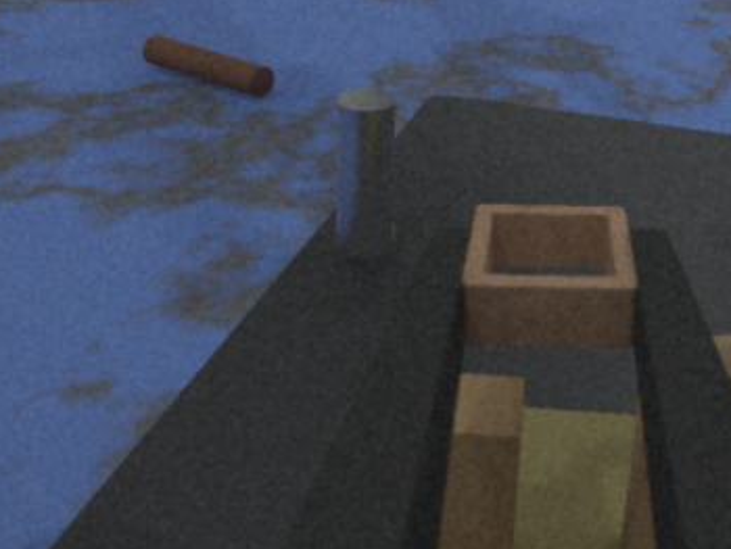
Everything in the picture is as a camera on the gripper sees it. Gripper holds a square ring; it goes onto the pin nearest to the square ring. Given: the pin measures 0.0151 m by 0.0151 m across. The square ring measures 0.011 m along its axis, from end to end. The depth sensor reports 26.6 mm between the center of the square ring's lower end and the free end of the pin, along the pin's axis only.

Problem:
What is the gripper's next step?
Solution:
Tilt the square ring's upper end 3 degrees right and 3 degrees closer to the camera, pivoting on its leading end. Move the square ring 10.4 mm left and 4.5 mm farther from the camera. Then slide it straight on.

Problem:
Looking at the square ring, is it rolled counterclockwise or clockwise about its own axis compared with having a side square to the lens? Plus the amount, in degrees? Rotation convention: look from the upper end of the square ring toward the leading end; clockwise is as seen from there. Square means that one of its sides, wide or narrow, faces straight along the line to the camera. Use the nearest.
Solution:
0 degrees
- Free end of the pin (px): (482, 403)
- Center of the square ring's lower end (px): (549, 299)
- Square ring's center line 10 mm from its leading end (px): (550, 246)
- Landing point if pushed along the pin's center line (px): (537, 425)
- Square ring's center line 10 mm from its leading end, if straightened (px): (553, 248)
